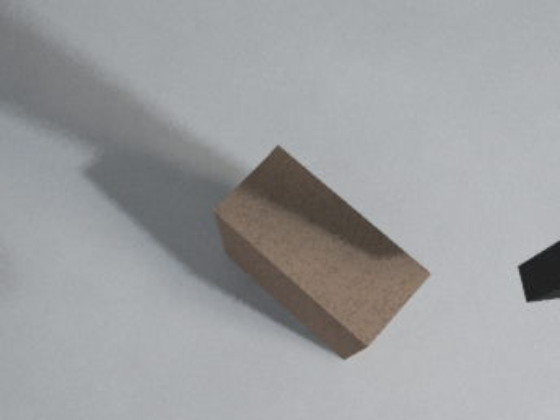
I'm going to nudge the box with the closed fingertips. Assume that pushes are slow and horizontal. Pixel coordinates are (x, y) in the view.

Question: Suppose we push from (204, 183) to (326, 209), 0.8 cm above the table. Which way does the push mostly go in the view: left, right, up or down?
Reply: right

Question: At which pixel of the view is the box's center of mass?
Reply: (314, 263)

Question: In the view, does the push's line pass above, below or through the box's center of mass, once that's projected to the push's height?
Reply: Above it

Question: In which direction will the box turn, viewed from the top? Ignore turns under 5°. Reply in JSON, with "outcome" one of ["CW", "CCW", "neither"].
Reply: {"outcome": "CW"}
